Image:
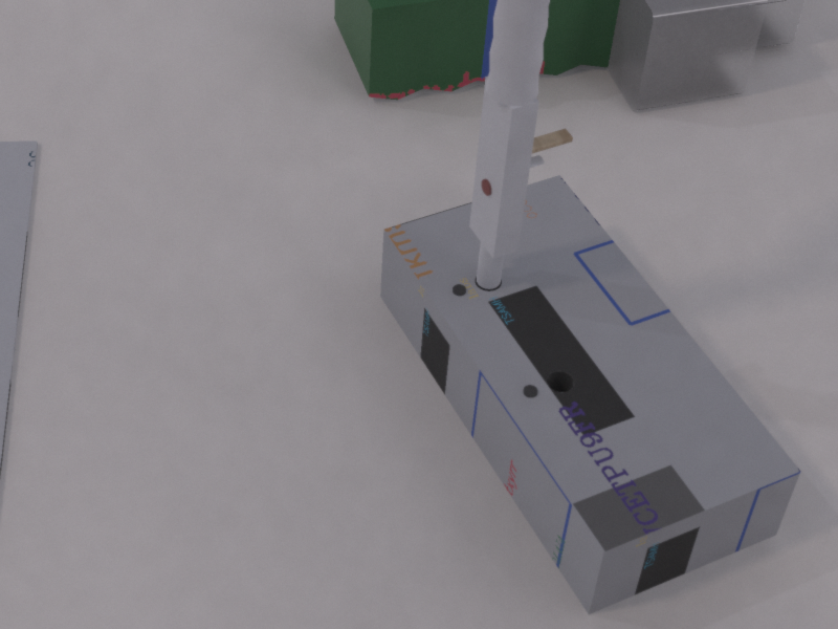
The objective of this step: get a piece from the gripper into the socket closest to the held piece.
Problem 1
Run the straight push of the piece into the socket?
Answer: Yes. It's lined up and straight, so guide it straight in.
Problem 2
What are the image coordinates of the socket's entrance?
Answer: (488, 281)
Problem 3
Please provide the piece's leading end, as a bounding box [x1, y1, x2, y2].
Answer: [476, 272, 500, 289]
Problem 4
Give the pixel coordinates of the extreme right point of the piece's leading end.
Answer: (500, 282)
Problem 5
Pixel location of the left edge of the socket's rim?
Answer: (475, 279)
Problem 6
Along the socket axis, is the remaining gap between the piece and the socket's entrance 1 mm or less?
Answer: yes
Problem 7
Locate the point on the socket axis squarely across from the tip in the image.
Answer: (488, 280)
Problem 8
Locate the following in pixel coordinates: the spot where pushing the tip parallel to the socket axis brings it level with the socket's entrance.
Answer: (488, 281)
